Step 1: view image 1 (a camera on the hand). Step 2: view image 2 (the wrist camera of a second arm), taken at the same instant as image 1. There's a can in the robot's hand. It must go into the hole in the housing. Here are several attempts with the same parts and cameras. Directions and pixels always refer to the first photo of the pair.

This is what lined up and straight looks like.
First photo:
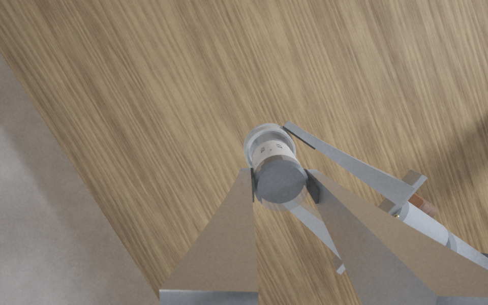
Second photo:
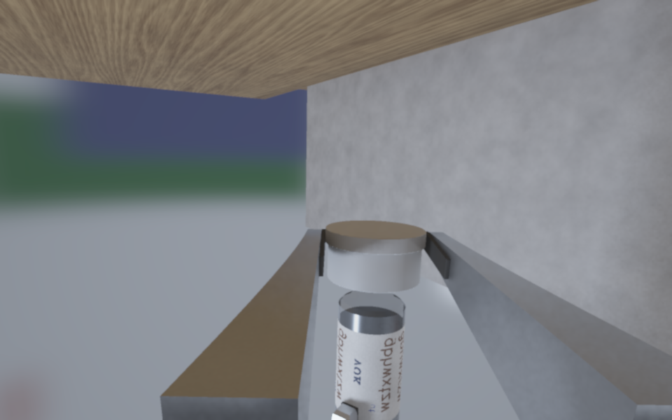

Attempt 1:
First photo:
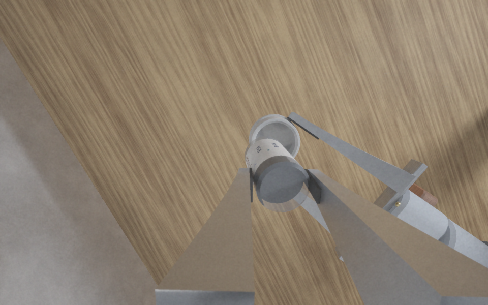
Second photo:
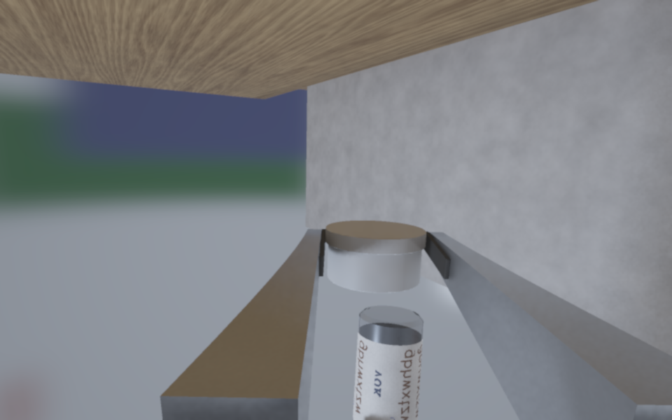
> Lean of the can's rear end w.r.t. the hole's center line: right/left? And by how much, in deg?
7° right
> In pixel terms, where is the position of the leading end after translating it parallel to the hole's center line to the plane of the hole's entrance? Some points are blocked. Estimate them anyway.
(262, 149)
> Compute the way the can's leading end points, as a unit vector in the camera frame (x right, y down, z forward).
[-0.10, -0.28, 0.95]
